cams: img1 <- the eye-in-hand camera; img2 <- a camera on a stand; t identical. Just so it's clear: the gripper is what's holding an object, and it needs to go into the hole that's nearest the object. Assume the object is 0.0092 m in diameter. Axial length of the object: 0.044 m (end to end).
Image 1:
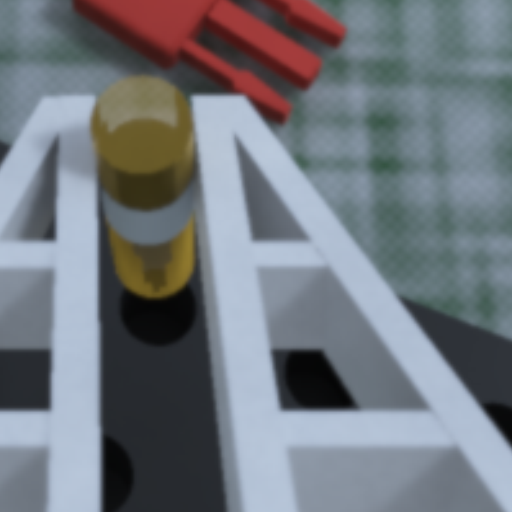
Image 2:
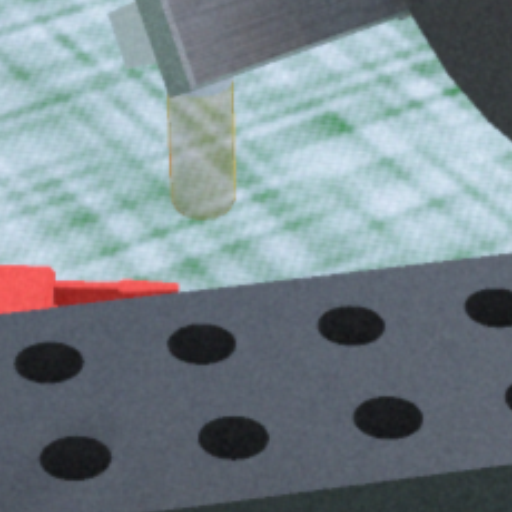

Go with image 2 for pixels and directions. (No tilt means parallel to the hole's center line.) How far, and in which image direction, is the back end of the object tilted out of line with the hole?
2° to the left
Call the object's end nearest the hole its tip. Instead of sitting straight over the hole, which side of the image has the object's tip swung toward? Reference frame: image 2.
Right
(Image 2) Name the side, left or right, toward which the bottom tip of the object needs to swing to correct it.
left
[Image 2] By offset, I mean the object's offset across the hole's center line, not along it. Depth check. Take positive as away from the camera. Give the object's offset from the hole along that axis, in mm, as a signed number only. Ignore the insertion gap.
-2.8
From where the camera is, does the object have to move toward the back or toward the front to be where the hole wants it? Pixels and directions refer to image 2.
back
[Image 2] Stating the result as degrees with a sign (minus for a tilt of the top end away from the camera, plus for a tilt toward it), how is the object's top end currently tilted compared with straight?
+4°
